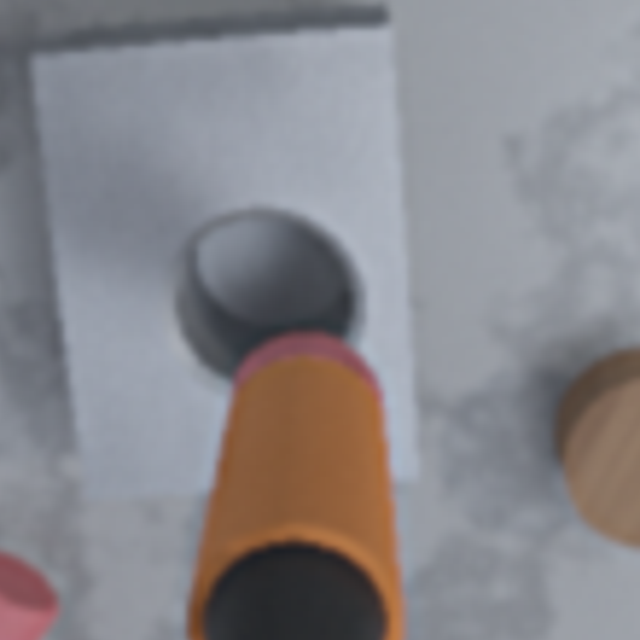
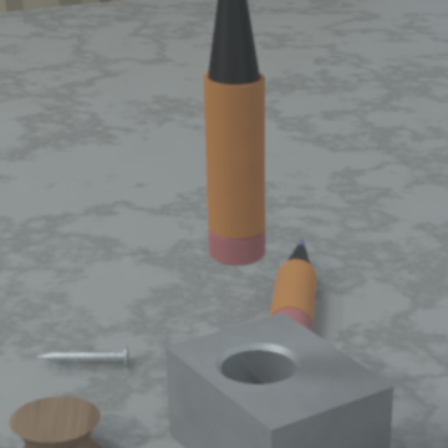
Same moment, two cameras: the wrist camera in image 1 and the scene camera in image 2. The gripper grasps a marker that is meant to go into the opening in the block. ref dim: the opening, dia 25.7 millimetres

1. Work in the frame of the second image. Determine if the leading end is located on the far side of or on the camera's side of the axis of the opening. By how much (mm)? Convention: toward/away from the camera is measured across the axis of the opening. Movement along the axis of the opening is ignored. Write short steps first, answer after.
The second image: leading end at (237, 255), opening at (258, 363)
The first image: leading end at (307, 406), opening at (263, 308)
Let g be the gap along the axis, d the offset away from the second image's camera, and s the offset to the right in the second image
s ≈ -6.4 mm
In the second image it looks 34.8 mm out along the axis: 0.87 g + 0.48 d = 34.8
In the first image it looks 10.2 mm out along the axis: 0.28 g + 0.92 d - 0.27 s = 10.2
Solving: g = 42.0 mm, d = -3.6 mm
Answer: camera's side, 3.6 mm
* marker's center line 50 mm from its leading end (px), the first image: (297, 587)
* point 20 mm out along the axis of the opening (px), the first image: (255, 350)
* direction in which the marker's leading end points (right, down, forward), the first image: [-0.01, -0.35, 0.94]
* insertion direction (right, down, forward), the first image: [0.00, -0.37, 0.93]
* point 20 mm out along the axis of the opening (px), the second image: (257, 310)
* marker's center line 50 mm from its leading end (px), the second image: (234, 101)
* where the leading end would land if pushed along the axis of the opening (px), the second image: (239, 368)
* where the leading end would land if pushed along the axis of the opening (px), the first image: (315, 307)
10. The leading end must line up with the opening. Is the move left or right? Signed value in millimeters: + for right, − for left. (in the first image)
-7.3
